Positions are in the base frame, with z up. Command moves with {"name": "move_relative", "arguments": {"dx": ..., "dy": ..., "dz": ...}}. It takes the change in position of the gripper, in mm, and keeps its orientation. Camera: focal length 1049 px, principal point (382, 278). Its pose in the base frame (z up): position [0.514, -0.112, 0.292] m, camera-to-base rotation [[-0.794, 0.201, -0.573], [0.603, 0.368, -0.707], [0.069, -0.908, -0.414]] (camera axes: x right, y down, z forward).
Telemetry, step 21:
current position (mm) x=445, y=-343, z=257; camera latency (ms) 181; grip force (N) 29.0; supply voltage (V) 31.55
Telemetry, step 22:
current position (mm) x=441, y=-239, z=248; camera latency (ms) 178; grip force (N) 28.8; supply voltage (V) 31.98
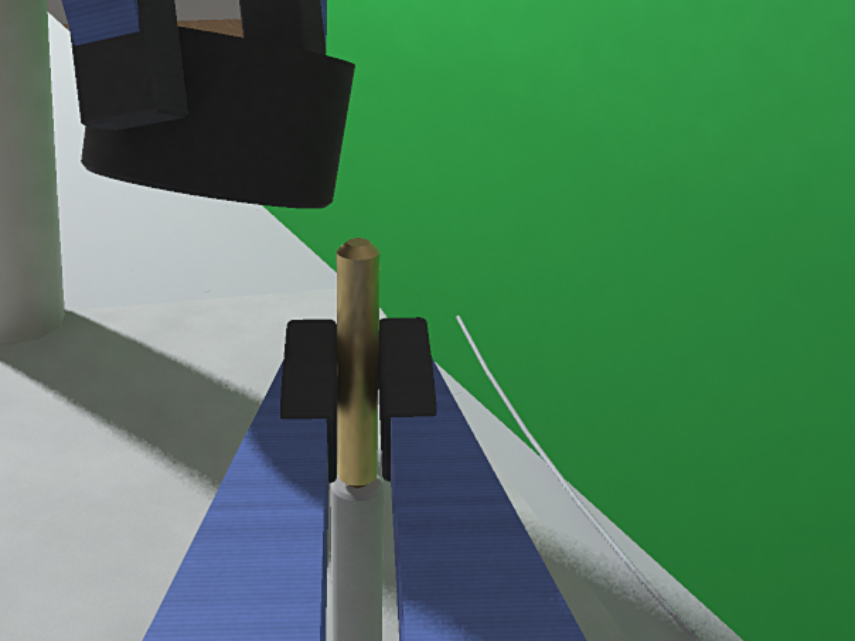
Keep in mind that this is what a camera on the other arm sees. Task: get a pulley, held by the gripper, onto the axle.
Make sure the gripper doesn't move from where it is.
{"name": "move_relative", "arguments": {"dx": 0, "dy": 0, "dz": 0}}
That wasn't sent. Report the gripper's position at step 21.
x=445, y=-343, z=257
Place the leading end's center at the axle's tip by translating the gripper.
{"name": "move_relative", "arguments": {"dx": -14, "dy": 19, "dz": -4}}
